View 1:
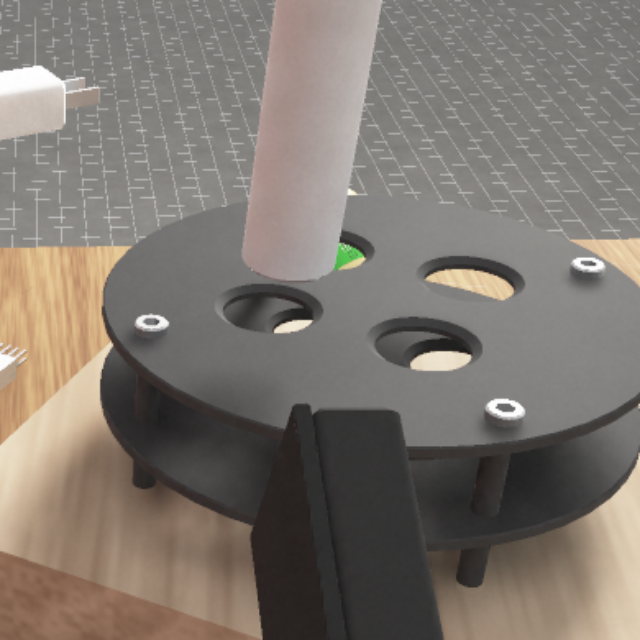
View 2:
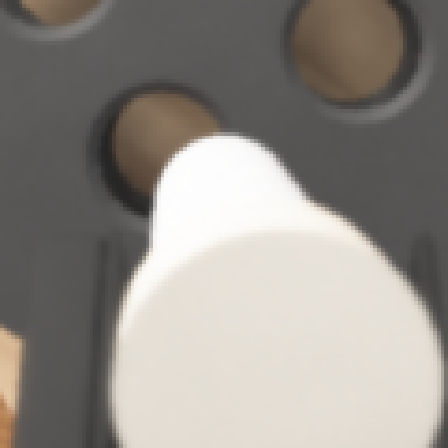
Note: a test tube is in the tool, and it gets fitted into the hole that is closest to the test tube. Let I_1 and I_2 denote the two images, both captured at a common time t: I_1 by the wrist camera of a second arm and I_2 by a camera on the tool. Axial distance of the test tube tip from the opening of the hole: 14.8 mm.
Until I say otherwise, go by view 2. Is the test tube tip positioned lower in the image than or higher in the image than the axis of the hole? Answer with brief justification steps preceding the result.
Tip at (224, 205), hole at (161, 158)
Gap along the axis ≈ 14.8 mm
Pushed straight in, it lands at (226, 188)
Its miss has a component of 30.3 px toward the bottom of the picture
Scale that way ≈ 7.06 px/mm
Offset = 30.3 / 7.06 = 4.3 mm
Final answer: lower
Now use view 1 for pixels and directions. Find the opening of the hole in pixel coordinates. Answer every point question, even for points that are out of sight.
(268, 307)
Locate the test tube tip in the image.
(287, 263)
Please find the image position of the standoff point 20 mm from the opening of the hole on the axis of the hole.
(277, 216)
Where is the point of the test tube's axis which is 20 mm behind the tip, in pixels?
(302, 166)
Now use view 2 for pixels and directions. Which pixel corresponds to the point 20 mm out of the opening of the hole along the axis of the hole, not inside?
(150, 177)
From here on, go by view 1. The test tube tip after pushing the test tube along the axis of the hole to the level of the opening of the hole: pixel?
(280, 331)
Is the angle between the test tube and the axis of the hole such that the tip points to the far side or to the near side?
far side
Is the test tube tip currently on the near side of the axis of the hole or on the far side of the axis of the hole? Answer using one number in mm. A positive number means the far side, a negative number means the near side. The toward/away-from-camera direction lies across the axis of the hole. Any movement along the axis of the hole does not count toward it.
-9.7
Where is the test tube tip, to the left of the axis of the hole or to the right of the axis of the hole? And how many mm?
2.8 mm right
